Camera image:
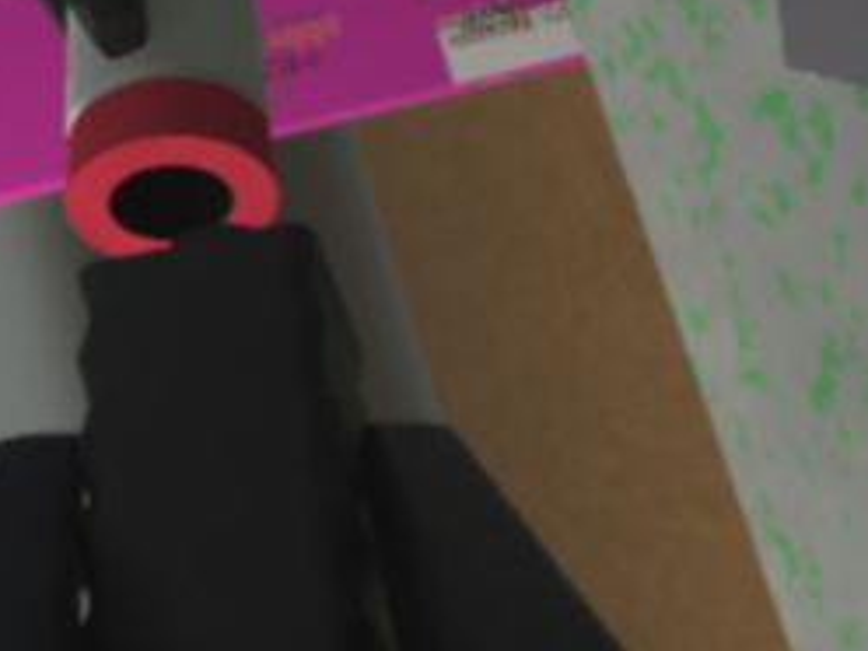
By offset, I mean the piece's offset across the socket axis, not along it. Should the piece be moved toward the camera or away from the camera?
away from the camera
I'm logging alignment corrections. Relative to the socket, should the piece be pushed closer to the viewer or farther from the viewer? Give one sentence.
It should be pushed farther from the viewer.
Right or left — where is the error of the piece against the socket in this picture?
Right
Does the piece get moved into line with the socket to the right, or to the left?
left
